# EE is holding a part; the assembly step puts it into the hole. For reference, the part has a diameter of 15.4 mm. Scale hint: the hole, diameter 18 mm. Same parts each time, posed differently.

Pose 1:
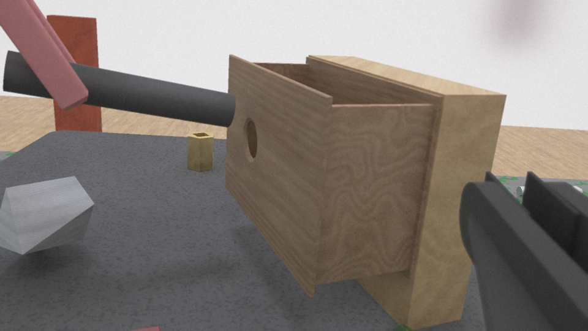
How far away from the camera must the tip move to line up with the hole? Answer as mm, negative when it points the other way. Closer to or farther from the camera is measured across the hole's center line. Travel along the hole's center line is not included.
3.1

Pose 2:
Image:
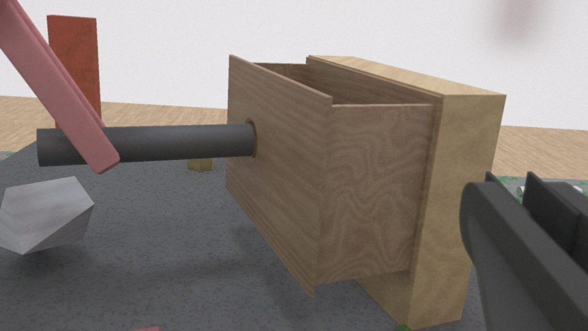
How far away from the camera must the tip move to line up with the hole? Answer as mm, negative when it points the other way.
0.0

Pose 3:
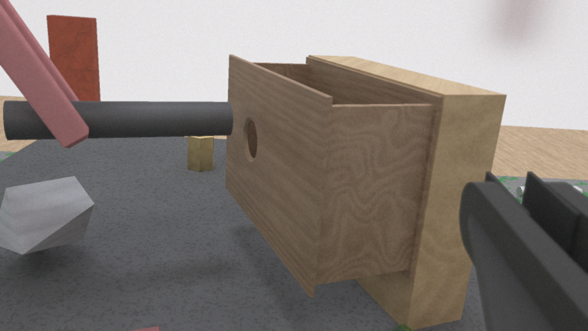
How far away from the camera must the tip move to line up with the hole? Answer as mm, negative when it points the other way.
3.0

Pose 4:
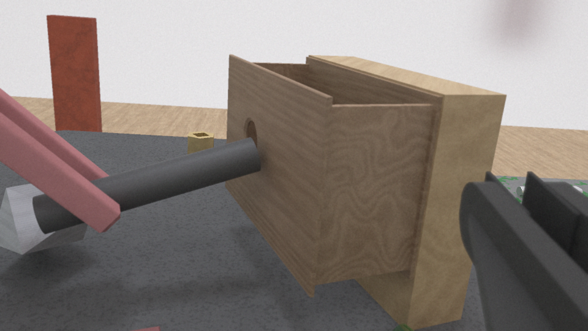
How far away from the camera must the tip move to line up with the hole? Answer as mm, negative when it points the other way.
17.0

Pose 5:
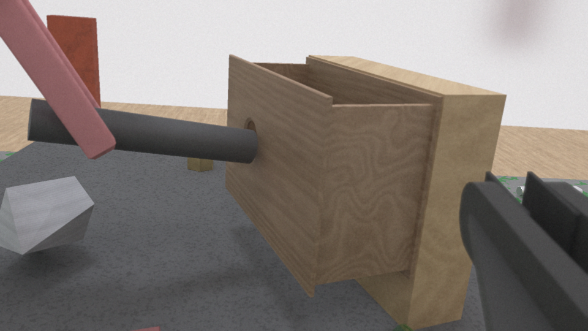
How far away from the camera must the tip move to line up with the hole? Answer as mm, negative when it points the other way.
8.4
